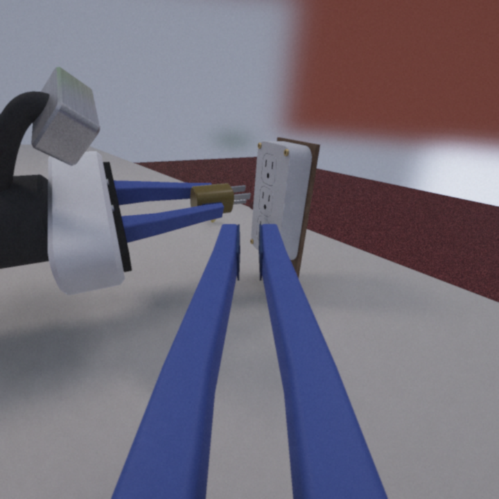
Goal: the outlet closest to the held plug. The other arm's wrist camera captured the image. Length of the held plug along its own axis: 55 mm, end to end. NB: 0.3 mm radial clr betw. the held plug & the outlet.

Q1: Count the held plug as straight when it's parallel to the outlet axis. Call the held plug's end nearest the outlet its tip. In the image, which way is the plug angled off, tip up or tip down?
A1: Tip up

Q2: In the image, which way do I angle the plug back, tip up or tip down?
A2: Tip down

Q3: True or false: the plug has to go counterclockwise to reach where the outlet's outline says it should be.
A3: True.

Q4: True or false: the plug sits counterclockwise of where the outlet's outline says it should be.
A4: False.

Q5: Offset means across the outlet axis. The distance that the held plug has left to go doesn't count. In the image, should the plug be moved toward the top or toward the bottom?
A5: Bottom

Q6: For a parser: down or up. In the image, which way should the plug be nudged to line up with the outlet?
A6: down
